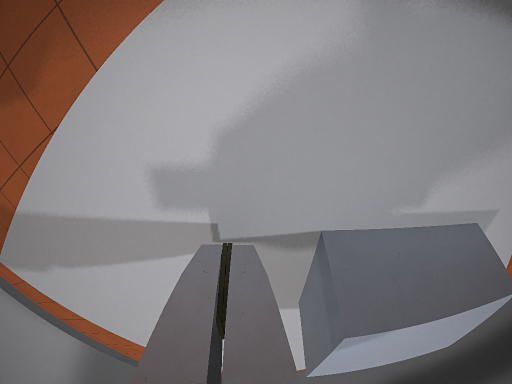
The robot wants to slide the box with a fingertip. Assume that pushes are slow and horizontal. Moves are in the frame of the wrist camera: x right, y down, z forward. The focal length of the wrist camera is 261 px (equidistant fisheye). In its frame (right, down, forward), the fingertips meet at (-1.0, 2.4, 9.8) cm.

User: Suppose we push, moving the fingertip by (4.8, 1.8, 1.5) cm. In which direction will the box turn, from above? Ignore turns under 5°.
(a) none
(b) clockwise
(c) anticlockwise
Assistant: a

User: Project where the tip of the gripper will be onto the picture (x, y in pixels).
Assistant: (336, 281)

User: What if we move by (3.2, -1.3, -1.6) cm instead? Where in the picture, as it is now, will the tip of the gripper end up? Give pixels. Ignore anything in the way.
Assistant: (323, 226)

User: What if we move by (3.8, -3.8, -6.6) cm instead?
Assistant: (433, 99)
